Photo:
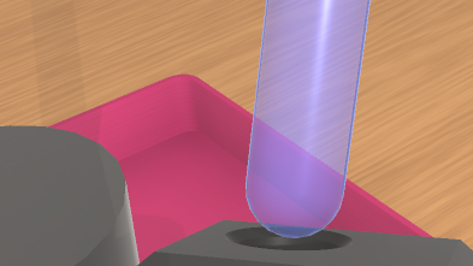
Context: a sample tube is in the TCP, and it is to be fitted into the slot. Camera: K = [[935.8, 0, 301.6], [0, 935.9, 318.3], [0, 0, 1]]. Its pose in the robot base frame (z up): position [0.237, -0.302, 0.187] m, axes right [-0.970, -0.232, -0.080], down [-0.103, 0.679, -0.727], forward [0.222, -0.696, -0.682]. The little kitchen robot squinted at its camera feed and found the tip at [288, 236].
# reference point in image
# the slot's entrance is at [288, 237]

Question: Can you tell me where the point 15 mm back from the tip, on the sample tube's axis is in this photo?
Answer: [303, 120]

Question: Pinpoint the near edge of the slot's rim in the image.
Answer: [288, 248]

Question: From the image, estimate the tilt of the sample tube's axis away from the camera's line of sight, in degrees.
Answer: 81.2

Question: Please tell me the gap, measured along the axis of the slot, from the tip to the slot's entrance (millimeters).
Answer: 0.3

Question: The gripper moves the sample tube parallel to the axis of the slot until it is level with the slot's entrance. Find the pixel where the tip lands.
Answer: [288, 238]

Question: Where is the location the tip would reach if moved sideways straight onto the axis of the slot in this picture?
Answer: [289, 235]

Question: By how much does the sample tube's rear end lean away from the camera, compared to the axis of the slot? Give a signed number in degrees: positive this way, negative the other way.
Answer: 1.5

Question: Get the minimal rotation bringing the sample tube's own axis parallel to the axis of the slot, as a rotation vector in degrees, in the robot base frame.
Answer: [-3, 4, 2]

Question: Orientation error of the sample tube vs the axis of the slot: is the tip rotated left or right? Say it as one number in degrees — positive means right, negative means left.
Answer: -4.9
